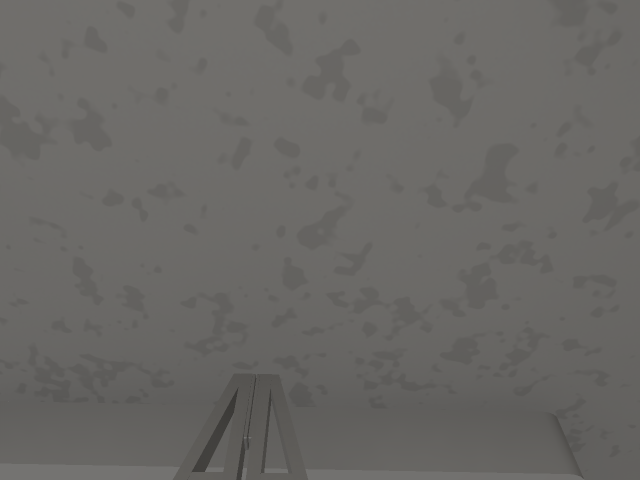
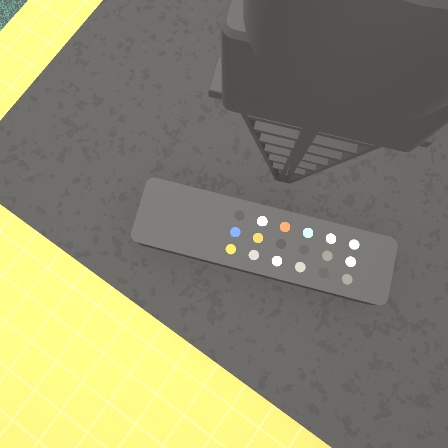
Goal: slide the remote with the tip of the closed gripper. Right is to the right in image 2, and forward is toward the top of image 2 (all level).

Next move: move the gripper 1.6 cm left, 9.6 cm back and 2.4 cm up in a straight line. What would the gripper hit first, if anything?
The remote
